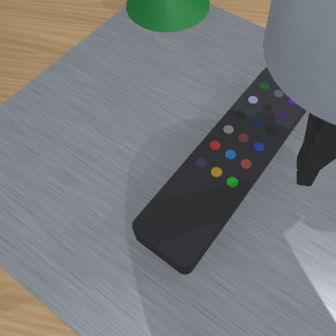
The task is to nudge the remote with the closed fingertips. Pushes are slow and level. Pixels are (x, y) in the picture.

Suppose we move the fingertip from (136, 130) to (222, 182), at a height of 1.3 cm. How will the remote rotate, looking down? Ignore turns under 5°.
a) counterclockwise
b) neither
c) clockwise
a

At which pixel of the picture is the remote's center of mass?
(232, 157)

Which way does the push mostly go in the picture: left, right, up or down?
right
